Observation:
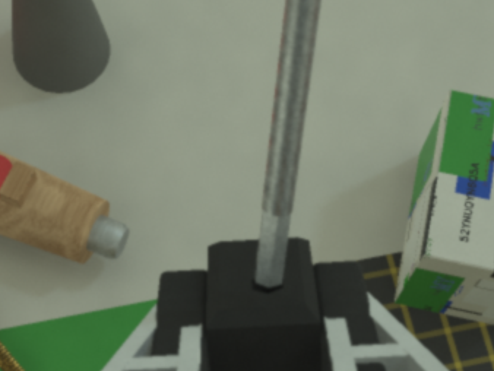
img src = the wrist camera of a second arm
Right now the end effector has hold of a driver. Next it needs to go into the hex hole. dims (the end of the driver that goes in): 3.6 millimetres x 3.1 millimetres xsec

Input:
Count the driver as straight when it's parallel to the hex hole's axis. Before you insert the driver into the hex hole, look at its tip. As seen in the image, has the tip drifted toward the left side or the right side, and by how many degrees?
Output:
The left side, 8 degrees
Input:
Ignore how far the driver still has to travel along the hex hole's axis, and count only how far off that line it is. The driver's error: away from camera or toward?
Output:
Toward the camera.
